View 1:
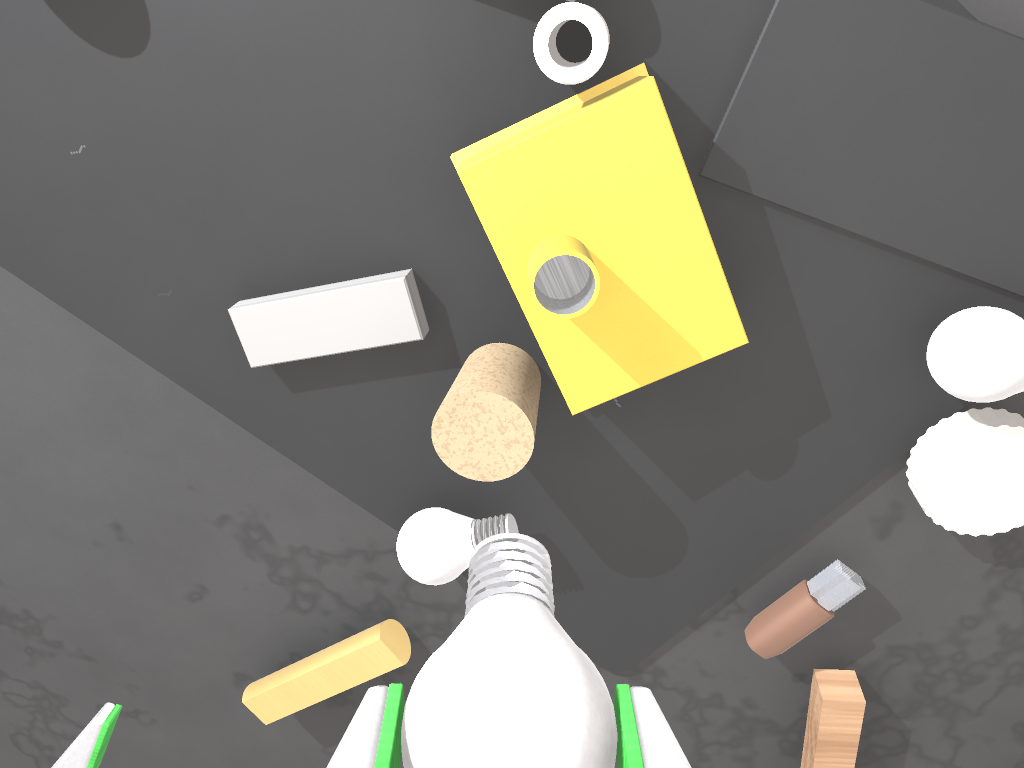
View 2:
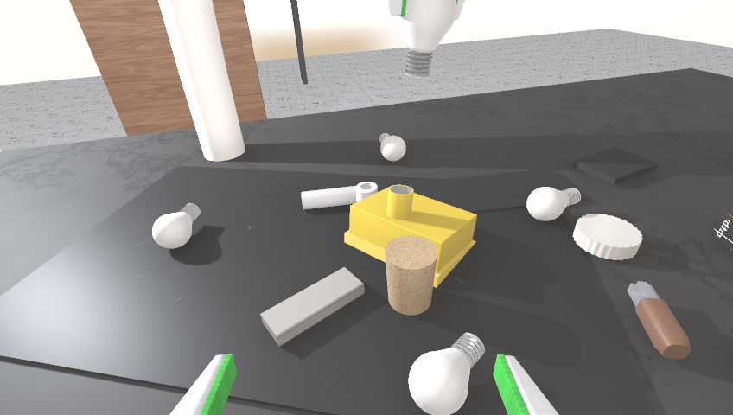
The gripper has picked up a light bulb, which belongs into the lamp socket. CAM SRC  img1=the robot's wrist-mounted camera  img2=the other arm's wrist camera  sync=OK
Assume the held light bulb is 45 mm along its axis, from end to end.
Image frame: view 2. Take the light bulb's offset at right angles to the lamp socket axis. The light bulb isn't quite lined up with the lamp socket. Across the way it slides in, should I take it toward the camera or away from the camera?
away
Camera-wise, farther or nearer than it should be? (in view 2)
Nearer
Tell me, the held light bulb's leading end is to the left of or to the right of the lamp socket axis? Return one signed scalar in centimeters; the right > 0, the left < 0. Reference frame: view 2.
0.23
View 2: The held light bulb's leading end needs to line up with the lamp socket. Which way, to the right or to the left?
Left
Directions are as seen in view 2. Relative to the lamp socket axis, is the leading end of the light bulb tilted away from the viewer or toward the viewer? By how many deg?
Away, 7°
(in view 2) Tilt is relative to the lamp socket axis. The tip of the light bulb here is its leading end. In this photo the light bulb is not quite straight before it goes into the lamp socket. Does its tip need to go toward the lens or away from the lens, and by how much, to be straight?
Toward the lens, 7°
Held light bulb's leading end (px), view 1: [510, 561]
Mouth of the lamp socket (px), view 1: [564, 285]
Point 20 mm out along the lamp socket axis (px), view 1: [570, 308]
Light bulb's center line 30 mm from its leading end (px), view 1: [509, 725]
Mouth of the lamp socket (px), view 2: [401, 189]
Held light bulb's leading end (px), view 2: [416, 74]
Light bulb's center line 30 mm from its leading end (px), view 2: [427, 13]
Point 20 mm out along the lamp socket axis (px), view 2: [403, 163]
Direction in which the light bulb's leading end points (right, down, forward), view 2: [-0.11, 0.82, 0.56]
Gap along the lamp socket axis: 8.08 cm
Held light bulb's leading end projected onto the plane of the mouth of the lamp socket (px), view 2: [402, 207]
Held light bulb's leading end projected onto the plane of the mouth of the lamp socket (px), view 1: [509, 377]
